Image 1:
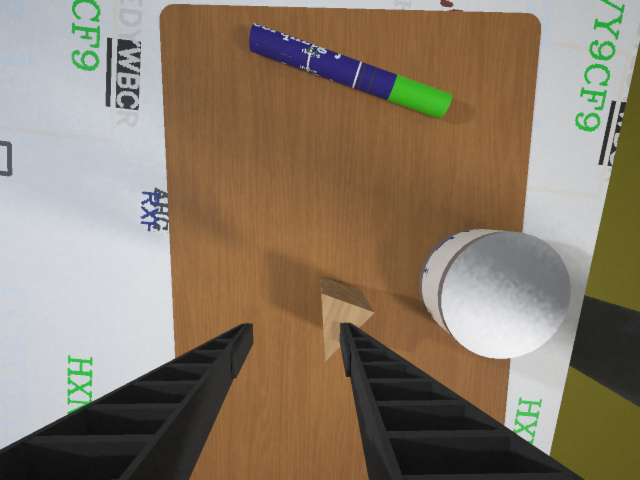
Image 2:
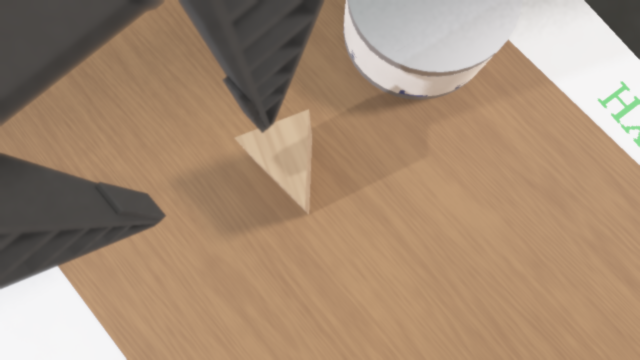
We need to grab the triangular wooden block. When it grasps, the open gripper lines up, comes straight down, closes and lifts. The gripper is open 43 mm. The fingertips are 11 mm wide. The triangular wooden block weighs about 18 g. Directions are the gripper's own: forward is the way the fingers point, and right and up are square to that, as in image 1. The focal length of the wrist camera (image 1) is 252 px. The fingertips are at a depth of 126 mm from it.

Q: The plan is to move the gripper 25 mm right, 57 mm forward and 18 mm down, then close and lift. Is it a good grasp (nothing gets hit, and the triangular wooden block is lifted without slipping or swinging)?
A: Yes.
